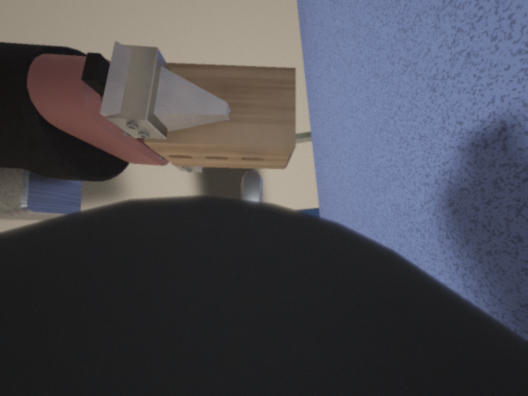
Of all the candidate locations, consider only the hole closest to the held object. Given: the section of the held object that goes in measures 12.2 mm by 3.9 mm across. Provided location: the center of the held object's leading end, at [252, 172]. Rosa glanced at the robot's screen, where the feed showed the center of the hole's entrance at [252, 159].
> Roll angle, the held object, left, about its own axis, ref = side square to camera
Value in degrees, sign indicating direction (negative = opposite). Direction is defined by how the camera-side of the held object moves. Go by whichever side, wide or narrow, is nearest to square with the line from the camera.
2.9
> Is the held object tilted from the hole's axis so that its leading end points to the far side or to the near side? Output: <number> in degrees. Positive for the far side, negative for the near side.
0.0
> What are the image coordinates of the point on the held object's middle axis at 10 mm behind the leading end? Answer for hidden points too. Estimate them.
[251, 189]
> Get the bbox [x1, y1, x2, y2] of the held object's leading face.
[246, 171, 258, 172]
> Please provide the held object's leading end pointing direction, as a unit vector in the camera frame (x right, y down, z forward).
[0.03, -0.99, 0.15]
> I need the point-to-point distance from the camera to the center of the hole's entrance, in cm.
11.2 cm
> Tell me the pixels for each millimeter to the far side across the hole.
0.6
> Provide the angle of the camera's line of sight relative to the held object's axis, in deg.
73.6
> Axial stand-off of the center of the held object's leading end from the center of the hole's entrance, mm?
8 mm
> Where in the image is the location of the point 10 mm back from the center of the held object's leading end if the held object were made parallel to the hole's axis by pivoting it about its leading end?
[251, 189]
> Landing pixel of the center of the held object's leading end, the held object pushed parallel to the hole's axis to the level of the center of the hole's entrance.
[252, 159]
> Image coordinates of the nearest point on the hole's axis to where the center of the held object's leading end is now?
[252, 172]
